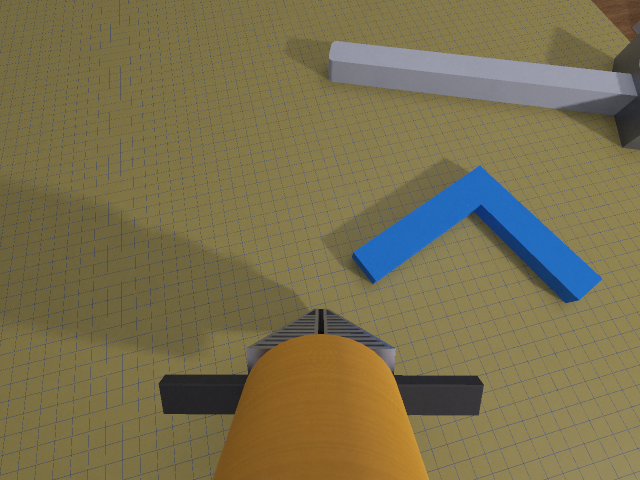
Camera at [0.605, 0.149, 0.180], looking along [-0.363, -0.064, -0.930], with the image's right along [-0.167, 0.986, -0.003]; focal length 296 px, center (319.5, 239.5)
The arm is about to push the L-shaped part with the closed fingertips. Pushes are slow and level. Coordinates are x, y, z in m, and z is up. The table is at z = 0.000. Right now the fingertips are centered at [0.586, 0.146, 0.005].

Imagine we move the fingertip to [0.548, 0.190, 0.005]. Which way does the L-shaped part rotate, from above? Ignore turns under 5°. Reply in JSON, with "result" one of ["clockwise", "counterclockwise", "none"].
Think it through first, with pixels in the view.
The push goes from [321, 321] to [402, 270].
In the view, it goes mostly right.
The center of mass is at [471, 230].
The push's line passes through the center of mass.
Pushing right, through the center of mass, slides it with almost no turn.
Answer: {"result": "none"}
